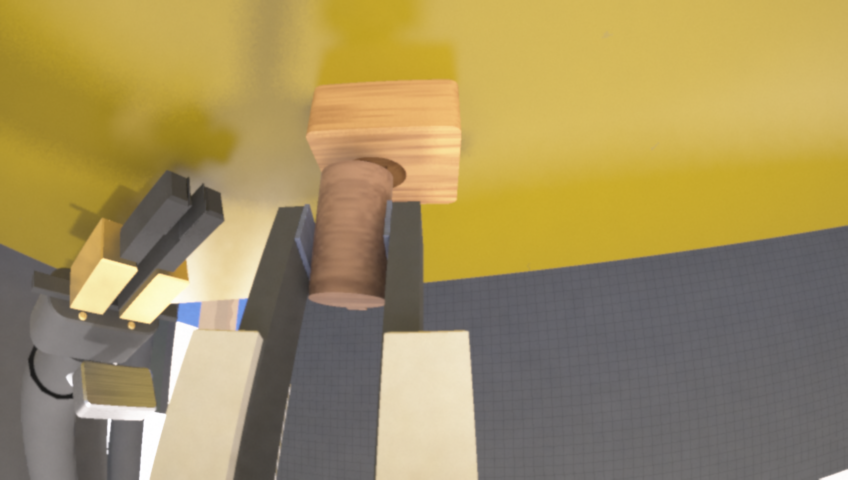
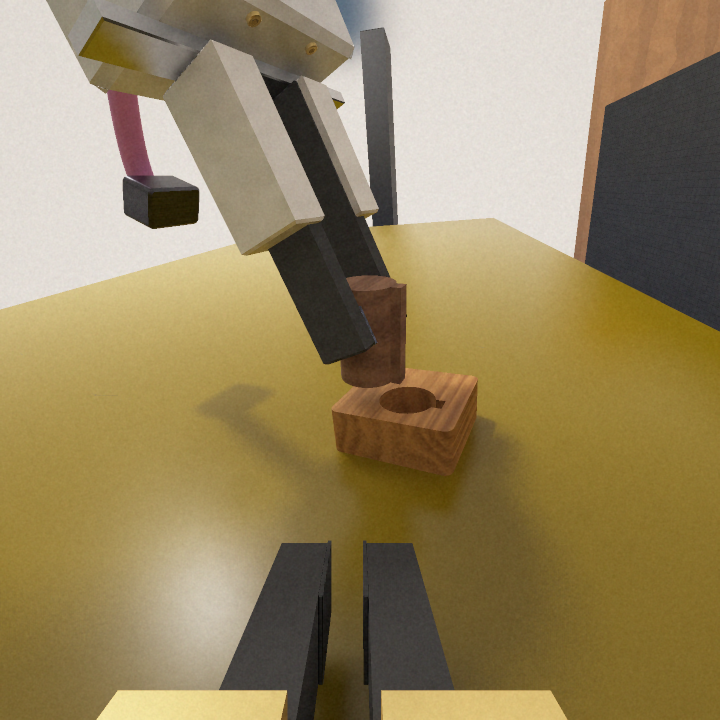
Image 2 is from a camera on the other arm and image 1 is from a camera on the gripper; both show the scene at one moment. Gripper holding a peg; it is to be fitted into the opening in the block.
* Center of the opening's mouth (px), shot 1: [373, 174]
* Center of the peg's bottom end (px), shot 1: [357, 177]
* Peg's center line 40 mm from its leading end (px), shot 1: [348, 294]
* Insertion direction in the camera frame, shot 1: [0.00, -0.92, 0.38]
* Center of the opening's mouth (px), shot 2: [407, 399]
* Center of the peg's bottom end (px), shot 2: [368, 374]
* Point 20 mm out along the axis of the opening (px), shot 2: [405, 358]
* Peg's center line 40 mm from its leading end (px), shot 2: [366, 287]
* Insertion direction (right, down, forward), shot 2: [0.08, 0.92, 0.38]
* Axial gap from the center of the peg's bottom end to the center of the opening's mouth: 11.4 mm
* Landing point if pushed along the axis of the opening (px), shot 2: [370, 396]
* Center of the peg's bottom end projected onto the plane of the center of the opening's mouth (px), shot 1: [359, 150]

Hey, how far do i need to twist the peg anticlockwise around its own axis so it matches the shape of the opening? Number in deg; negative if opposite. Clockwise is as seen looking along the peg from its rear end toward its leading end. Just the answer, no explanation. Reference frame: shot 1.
-1

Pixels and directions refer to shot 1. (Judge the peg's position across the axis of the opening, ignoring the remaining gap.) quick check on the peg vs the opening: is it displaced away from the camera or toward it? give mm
toward the camera, 16.1 mm

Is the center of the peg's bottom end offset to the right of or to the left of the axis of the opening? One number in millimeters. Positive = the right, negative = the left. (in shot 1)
-6.0

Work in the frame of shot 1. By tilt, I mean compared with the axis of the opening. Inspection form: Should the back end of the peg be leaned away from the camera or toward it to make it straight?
The back end should be leaned 4° toward the camera.

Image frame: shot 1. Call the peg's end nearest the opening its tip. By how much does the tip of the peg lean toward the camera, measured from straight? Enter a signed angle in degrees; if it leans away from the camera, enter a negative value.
4°

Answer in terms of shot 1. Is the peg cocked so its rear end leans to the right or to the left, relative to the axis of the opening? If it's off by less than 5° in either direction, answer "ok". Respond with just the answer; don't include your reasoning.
ok

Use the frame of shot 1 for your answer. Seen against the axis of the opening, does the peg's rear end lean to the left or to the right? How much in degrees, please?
Left, 1°
